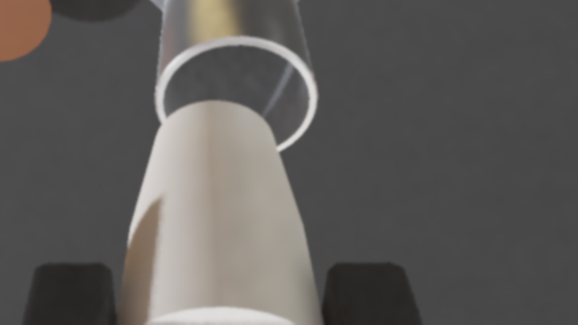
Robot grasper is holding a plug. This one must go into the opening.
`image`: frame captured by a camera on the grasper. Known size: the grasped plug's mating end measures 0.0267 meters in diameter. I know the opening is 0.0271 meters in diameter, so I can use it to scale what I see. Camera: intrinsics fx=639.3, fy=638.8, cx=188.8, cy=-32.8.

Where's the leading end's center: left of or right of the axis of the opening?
left
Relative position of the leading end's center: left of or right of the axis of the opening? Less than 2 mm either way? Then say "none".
left
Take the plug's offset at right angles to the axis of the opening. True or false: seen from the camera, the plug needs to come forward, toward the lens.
True
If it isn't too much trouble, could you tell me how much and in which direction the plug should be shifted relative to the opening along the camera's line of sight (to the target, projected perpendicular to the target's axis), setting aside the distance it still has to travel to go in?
4.7 mm toward the camera
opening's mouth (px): (236, 104)
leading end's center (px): (214, 145)
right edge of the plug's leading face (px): (273, 144)
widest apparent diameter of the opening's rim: 147 px
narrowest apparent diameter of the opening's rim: 112 px
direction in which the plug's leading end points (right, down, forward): [0.02, -0.49, 0.87]
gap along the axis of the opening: 5.6 mm
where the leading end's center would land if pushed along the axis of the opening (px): (214, 124)
